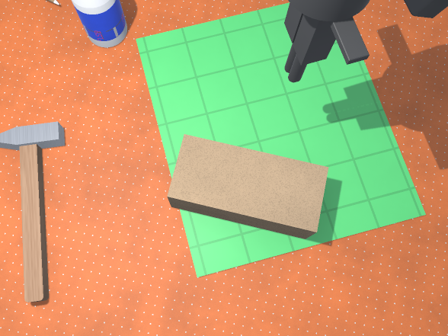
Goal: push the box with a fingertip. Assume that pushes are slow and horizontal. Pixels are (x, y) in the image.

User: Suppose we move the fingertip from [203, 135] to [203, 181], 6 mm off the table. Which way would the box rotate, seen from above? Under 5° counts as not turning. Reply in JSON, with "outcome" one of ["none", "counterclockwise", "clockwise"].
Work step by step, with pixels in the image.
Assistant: In the image, it goes mostly down.
The center of mass is at [246, 188]. Projected to the push's height, it's at [244, 192].
The push's line passes left of the center of mass.
Pushing down, left of the center of mass, turns it counterclockwise.
Answer: {"outcome": "counterclockwise"}
